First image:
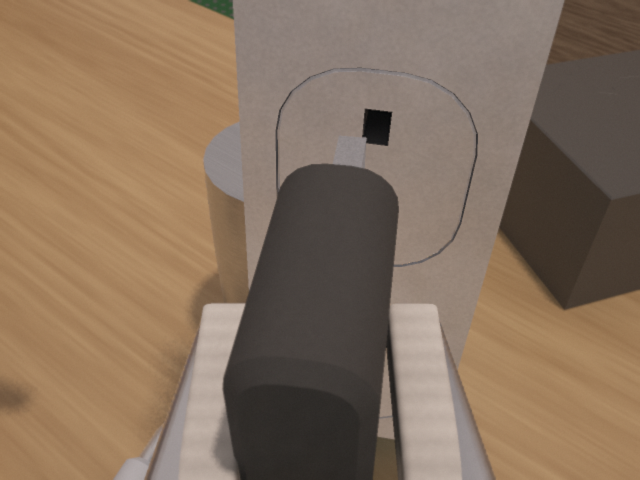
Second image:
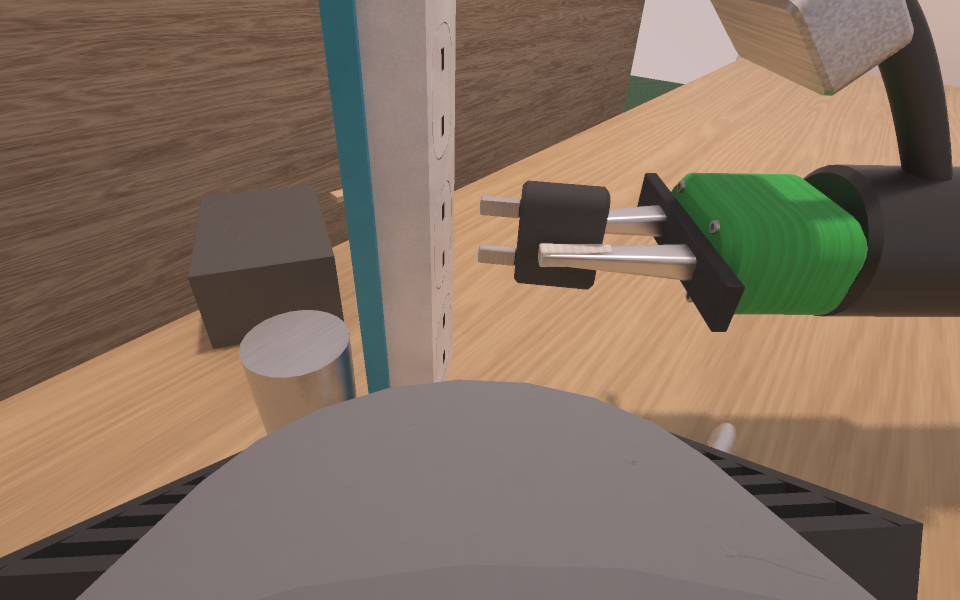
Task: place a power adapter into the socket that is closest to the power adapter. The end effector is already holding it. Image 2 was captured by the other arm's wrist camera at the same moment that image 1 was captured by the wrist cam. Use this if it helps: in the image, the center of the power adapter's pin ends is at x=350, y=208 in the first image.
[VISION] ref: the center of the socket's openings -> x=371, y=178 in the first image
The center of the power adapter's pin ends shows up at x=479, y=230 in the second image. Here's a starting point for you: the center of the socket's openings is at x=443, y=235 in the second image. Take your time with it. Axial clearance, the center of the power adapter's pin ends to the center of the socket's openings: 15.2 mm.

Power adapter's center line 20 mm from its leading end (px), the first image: x=333, y=301
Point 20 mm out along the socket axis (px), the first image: x=357, y=255
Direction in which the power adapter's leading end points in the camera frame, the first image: [0.14, -0.68, 0.72]
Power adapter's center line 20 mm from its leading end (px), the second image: x=529, y=234
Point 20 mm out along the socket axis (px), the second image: x=491, y=240
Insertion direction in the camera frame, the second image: [-0.99, -0.11, 0.09]
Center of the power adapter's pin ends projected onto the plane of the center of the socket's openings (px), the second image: x=442, y=226
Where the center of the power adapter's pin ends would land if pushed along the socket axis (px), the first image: x=361, y=153
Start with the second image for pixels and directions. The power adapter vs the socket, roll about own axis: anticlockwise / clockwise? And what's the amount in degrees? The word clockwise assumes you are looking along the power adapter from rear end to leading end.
2° anticlockwise
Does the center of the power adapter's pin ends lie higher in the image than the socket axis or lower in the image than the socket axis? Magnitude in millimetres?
3.7 mm higher
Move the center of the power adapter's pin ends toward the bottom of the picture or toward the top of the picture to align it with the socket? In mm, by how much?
3.7 mm down
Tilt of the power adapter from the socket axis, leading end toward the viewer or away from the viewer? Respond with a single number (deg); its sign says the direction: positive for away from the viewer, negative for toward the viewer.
-1
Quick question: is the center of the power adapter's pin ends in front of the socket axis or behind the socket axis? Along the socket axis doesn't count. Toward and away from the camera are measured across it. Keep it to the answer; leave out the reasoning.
In front
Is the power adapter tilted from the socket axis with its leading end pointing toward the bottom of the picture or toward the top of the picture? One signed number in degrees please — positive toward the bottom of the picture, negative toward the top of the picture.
+1
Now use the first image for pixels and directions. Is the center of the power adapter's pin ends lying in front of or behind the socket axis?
In front
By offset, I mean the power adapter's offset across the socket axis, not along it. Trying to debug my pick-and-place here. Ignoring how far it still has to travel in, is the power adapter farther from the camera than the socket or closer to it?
Closer
